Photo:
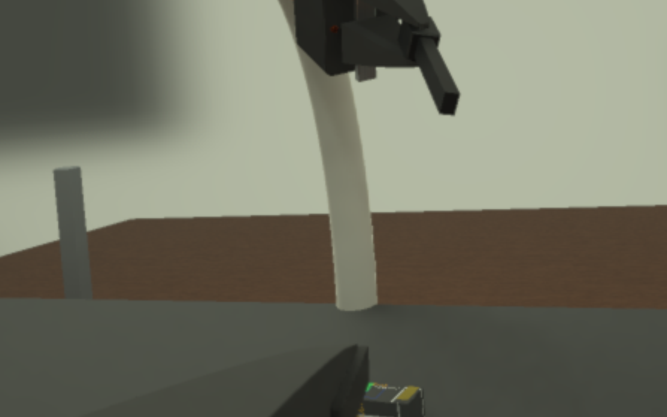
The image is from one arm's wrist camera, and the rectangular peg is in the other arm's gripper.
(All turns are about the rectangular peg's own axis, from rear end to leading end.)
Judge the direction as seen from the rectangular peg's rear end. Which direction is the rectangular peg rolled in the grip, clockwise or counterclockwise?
Counterclockwise
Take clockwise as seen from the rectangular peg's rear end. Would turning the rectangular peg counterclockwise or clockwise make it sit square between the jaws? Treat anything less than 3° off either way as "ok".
Clockwise
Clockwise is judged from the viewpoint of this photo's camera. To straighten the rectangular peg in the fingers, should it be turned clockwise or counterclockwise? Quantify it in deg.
11.0° counterclockwise
